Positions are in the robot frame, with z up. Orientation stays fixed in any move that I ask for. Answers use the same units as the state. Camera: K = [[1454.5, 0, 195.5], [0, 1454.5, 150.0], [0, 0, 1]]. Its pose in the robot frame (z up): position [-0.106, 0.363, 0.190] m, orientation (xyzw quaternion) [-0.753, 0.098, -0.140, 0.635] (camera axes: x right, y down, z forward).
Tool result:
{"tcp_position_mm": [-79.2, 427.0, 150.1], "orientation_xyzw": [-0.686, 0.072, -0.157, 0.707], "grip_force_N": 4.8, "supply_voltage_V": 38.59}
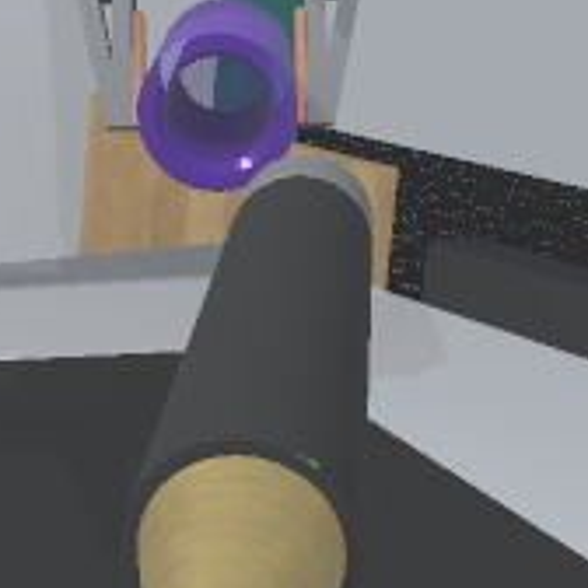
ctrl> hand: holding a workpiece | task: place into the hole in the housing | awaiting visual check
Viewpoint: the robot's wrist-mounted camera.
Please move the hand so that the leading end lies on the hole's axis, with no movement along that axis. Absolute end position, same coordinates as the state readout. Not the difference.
[-90.0, 431.2, 152.1]
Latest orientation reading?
[-0.686, 0.072, -0.157, 0.707]
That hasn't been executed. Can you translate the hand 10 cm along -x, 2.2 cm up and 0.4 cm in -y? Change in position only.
[-100.0, -4.0, 22.0]
